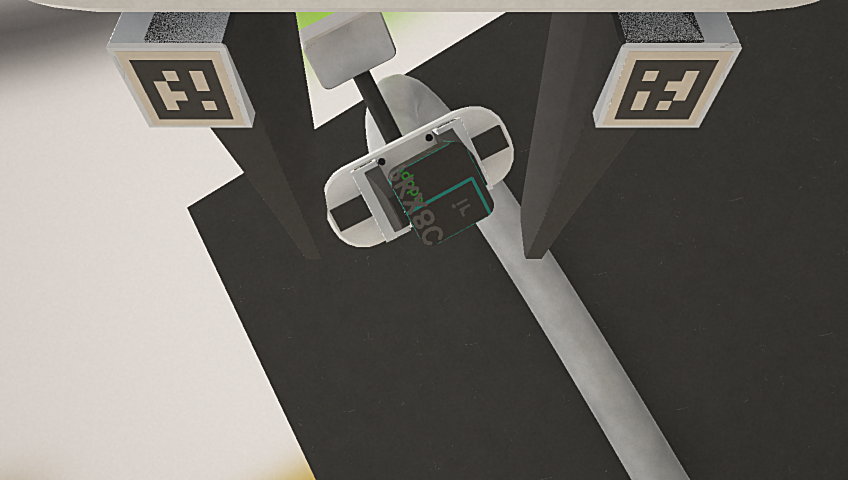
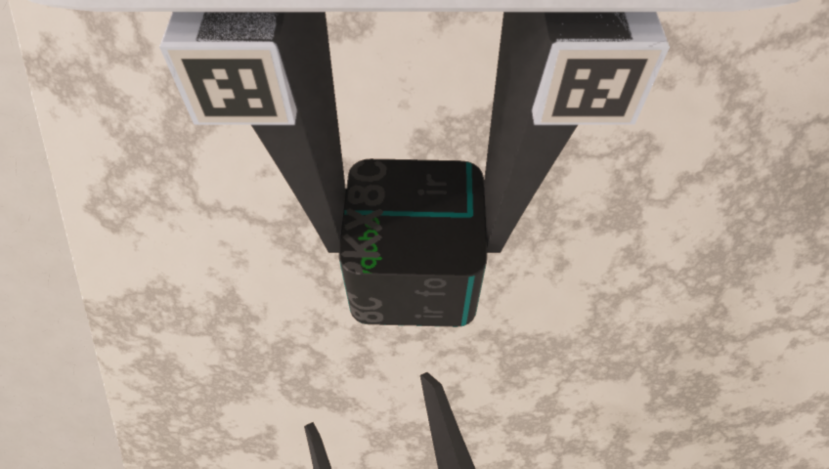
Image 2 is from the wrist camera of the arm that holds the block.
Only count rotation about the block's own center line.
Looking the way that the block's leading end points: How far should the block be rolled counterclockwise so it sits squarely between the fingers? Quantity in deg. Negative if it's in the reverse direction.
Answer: +2
